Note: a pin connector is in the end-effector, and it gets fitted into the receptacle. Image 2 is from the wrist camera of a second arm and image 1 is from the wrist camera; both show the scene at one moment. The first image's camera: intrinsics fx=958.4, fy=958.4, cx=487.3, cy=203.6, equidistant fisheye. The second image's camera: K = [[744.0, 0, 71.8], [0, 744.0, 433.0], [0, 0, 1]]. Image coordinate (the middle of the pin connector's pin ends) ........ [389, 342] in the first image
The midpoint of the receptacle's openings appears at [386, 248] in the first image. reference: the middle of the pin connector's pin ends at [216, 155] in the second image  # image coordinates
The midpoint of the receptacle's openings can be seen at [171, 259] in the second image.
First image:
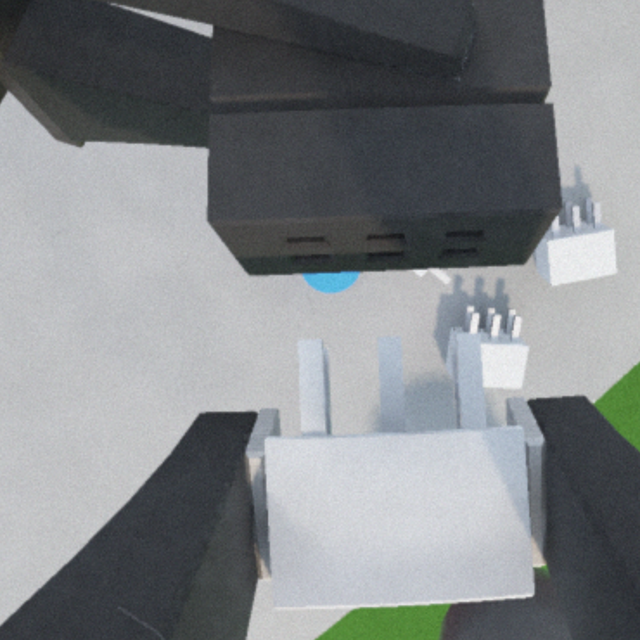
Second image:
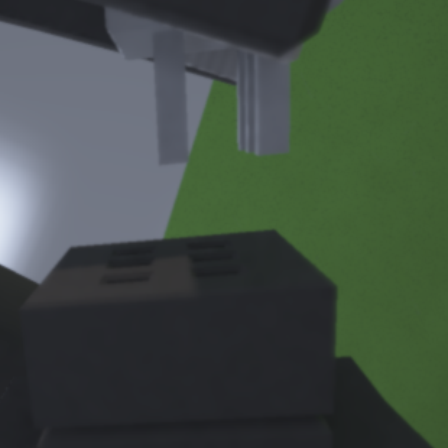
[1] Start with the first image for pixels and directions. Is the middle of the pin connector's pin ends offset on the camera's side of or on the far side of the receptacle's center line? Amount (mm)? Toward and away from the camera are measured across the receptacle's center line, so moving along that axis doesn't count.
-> Far side, 5 mm

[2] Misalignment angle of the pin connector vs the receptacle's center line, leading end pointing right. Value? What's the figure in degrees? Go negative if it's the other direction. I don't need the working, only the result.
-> 0

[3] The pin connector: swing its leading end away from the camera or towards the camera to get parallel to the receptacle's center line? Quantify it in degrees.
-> 0°

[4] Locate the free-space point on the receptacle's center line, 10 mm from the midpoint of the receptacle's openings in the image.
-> [390, 344]

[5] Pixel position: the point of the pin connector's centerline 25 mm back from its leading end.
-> [402, 578]

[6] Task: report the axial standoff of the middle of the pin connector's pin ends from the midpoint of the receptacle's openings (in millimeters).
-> 9 mm

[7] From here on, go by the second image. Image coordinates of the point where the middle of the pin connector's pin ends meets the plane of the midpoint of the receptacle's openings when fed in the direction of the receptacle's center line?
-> [218, 255]

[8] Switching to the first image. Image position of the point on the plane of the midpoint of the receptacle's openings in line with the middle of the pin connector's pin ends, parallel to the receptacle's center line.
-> [385, 257]
